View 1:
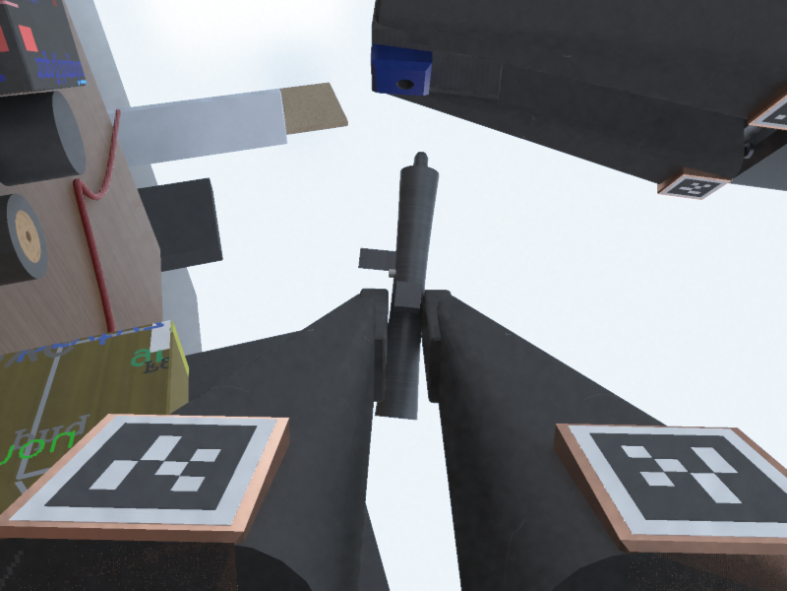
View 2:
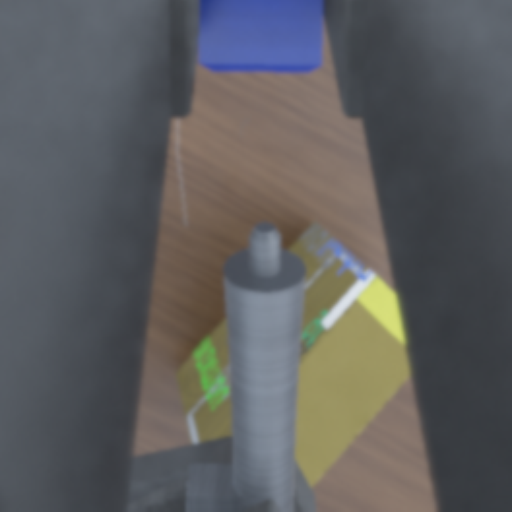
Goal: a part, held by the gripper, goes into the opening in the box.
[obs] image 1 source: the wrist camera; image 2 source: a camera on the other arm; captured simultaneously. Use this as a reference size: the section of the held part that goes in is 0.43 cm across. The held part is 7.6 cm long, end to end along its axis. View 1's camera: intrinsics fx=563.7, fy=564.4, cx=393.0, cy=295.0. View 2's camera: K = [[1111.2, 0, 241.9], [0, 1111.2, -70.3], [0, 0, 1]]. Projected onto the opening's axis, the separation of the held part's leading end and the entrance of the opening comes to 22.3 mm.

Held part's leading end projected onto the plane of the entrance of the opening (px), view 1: (425, 85)
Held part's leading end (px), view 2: (264, 227)
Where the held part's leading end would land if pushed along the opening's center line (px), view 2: (266, 72)
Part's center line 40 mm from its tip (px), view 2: (263, 473)
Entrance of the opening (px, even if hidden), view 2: (268, 57)

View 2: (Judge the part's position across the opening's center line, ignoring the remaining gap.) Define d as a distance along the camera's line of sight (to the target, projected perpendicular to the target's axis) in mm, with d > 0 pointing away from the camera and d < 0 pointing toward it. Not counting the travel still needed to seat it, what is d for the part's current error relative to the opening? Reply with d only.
-6

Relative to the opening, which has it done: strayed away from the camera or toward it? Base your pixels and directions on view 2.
toward
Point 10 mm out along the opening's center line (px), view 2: (267, 125)
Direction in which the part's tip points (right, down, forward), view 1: [0.10, -0.97, 0.21]

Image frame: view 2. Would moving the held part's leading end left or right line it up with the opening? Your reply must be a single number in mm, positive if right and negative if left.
0

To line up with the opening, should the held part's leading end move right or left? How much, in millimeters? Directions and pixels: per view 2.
0 mm
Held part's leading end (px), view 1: (421, 153)
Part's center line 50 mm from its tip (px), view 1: (405, 322)
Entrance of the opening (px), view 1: (405, 84)
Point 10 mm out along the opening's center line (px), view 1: (403, 114)

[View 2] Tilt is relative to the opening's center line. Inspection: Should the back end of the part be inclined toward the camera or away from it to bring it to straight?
The back end should be inclined 2° toward the camera.

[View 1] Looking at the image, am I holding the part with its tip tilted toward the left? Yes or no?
No

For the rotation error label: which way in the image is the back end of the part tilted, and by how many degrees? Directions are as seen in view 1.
Left, 2°
